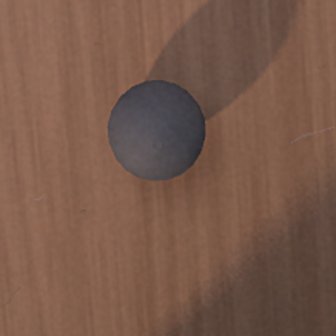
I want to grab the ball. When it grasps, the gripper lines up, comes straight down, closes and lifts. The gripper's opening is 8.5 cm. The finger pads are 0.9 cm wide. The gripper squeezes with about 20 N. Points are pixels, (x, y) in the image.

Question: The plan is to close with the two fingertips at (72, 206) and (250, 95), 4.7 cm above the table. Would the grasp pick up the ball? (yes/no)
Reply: no
